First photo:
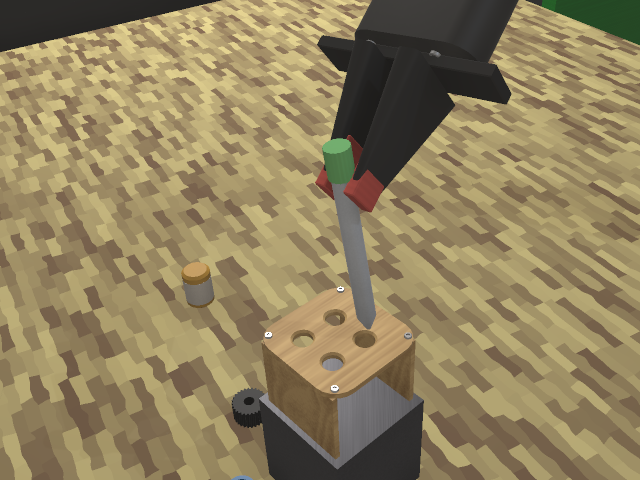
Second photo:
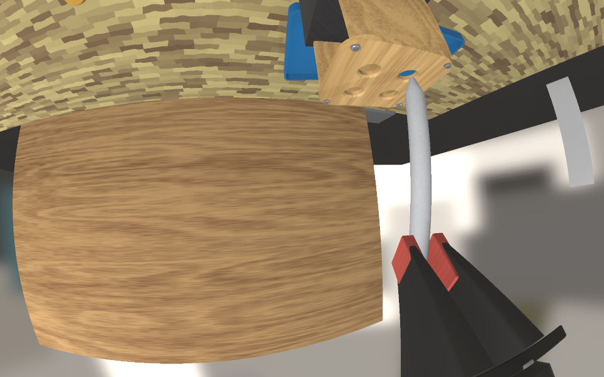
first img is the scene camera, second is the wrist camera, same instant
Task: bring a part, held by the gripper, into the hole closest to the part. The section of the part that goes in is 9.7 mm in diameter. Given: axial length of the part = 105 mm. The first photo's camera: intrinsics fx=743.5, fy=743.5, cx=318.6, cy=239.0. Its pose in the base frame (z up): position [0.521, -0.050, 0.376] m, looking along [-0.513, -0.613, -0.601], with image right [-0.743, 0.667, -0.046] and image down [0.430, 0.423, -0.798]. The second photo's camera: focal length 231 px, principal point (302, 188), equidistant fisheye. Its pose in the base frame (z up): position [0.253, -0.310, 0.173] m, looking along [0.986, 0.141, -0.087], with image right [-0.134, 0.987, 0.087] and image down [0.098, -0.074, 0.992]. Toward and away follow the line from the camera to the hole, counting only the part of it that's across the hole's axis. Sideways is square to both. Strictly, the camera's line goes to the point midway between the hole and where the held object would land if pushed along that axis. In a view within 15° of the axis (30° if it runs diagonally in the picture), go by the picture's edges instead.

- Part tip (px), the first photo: (368, 327)
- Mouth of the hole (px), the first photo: (364, 338)
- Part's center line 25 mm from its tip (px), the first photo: (362, 290)
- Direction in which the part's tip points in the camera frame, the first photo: [0.17, 0.78, 0.60]
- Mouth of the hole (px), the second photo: (408, 76)
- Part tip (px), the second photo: (412, 78)
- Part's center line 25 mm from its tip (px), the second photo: (418, 127)
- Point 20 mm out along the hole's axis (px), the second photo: (417, 112)
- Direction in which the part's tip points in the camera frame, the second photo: [0.00, -1.00, 0.00]
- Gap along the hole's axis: 3.6 mm
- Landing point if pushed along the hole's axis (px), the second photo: (410, 71)
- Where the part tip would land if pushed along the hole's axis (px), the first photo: (368, 333)
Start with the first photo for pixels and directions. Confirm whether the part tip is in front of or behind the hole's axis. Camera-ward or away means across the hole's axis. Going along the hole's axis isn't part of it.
Behind
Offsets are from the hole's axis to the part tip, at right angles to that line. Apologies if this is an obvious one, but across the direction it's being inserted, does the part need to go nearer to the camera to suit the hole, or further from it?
nearer
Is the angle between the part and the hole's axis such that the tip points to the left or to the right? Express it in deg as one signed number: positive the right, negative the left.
+6.9
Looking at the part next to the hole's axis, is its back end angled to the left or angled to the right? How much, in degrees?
6.9° left
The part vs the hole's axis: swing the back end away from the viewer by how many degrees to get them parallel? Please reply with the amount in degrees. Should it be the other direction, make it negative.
+0.7
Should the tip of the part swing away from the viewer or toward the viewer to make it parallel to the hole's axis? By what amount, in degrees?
0.7° toward
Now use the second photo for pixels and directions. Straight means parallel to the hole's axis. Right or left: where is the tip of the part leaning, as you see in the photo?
right
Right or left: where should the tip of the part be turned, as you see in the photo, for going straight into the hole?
left
